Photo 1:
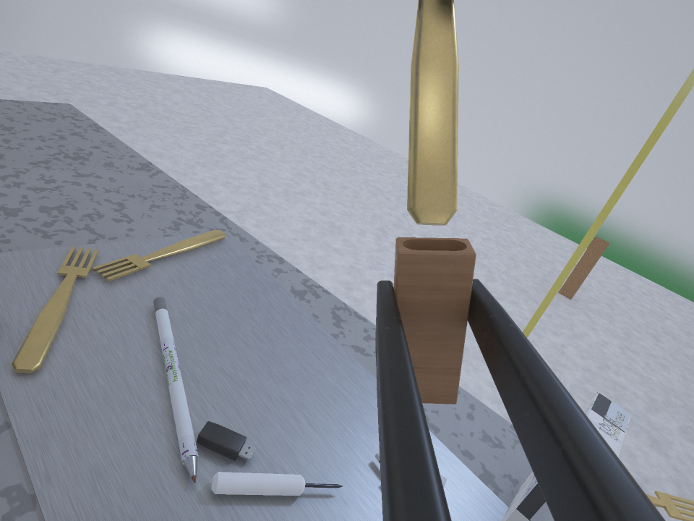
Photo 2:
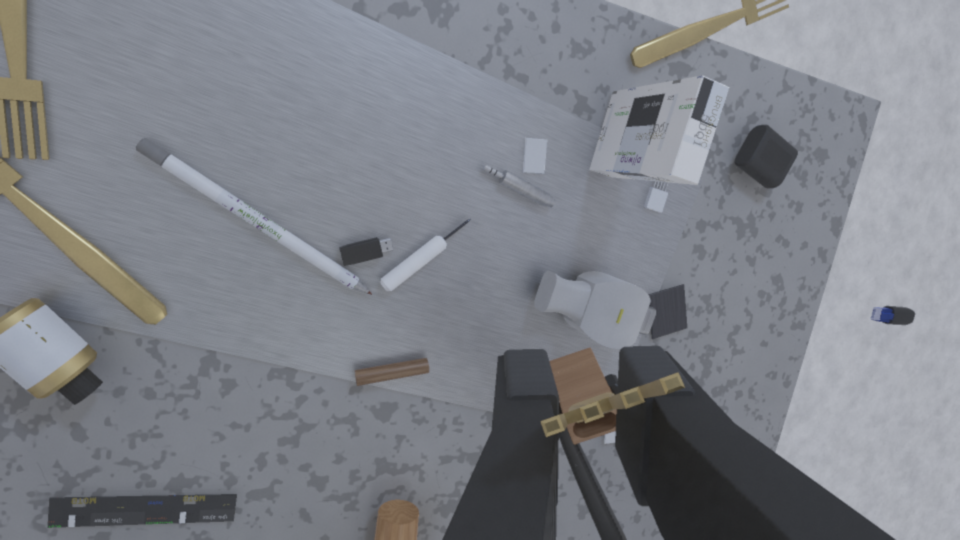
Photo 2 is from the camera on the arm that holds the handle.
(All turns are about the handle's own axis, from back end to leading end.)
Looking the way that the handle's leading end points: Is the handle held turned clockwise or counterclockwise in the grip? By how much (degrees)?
Counterclockwise, 17.5°
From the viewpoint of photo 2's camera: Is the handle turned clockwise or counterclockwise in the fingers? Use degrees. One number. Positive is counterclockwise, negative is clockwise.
17.5
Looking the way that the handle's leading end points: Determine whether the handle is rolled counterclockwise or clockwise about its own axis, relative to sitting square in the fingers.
Counterclockwise
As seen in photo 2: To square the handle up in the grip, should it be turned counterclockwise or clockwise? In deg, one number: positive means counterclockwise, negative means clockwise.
-17.5
